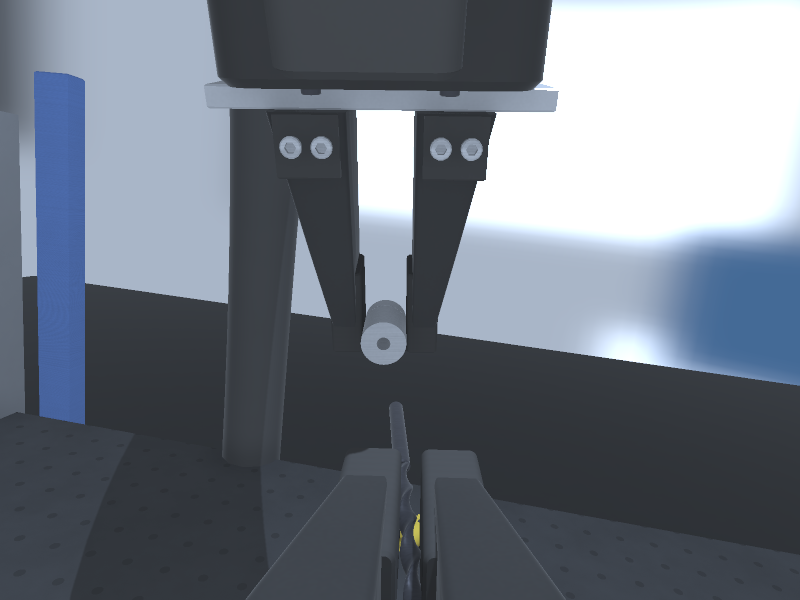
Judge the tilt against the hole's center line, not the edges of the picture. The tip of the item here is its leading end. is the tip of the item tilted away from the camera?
yes
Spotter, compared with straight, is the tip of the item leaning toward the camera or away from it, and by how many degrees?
Away from the camera, 3.9°
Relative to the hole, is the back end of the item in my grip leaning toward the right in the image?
Yes
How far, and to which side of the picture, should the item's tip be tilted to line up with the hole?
3.2° to the right
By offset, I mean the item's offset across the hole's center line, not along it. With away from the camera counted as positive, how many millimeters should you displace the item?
-5.4 mm
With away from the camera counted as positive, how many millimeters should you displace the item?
-5.4 mm
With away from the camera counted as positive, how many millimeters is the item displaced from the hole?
5.4 mm
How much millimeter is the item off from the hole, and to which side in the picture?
4.7 mm to the right
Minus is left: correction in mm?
-4.7 mm
